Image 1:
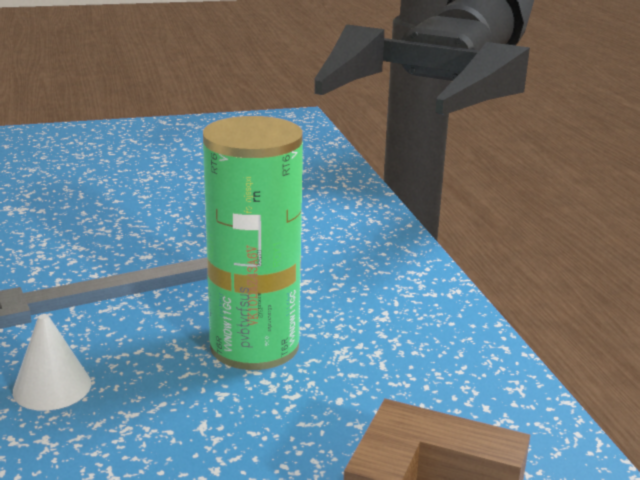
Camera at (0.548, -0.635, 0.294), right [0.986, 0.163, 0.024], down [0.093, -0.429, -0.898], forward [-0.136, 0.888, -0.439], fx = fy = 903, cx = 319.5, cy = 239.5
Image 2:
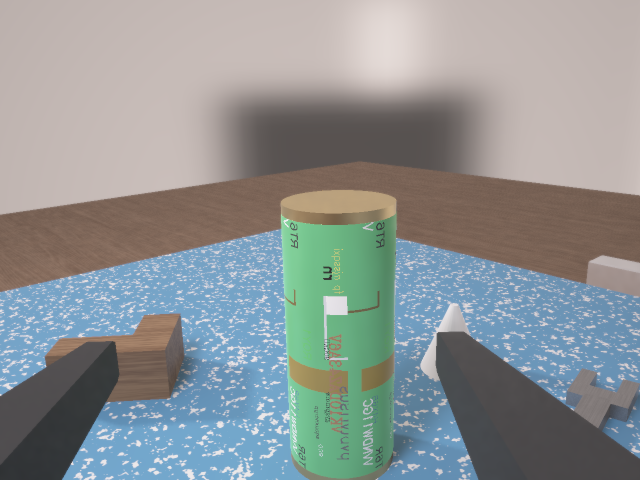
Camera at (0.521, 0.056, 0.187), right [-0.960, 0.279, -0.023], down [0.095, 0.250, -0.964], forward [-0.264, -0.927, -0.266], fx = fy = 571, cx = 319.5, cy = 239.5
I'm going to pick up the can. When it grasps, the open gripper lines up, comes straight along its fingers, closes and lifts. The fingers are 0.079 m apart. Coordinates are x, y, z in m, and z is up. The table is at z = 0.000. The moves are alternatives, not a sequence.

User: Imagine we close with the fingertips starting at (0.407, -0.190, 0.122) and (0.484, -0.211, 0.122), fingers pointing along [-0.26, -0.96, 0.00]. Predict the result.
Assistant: It's held firmly, and lifts cleanly.

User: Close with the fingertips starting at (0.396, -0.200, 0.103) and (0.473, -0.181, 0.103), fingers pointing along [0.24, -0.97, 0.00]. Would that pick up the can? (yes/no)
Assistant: yes

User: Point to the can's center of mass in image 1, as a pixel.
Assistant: (253, 244)

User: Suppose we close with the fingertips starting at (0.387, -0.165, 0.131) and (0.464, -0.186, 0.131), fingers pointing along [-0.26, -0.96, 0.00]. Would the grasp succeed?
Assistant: No

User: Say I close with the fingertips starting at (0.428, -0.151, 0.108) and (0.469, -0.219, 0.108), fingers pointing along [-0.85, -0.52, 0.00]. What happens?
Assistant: It's held firmly, and lifts cleanly.

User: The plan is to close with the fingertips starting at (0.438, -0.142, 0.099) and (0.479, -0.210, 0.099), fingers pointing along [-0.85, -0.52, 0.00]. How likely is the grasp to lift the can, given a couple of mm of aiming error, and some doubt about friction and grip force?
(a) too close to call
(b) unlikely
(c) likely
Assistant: b

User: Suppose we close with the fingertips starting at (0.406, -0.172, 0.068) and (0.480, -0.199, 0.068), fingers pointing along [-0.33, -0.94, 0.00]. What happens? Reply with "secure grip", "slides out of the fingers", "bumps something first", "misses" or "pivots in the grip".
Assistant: secure grip

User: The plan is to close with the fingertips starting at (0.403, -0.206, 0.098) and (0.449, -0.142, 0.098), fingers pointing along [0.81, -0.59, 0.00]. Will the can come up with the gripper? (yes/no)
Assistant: no

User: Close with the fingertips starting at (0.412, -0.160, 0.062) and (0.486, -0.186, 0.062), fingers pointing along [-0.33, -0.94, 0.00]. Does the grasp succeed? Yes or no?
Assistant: No
